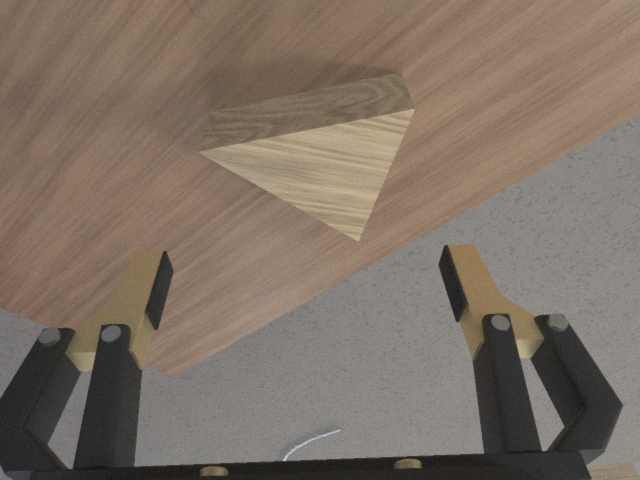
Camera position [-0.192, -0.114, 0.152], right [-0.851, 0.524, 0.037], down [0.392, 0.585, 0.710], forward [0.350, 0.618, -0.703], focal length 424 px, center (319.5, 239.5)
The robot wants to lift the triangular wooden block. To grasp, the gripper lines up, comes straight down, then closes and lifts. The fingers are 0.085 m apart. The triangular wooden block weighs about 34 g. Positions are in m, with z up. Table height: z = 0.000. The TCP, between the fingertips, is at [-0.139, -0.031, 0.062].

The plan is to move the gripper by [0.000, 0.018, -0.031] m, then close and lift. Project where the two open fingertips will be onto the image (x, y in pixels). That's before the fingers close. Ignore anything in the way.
[222, 227] and [438, 223]

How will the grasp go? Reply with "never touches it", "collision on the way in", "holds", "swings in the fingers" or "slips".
never touches it
